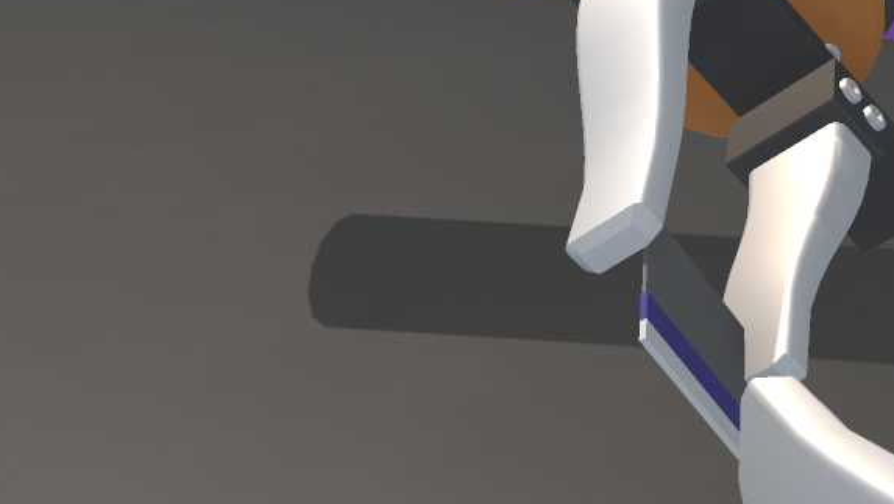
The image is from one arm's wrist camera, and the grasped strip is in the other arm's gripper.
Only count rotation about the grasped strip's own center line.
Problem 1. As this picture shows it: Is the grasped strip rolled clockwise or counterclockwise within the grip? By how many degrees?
clockwise, 8°
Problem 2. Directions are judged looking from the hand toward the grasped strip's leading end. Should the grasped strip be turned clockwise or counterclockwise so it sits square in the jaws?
clockwise
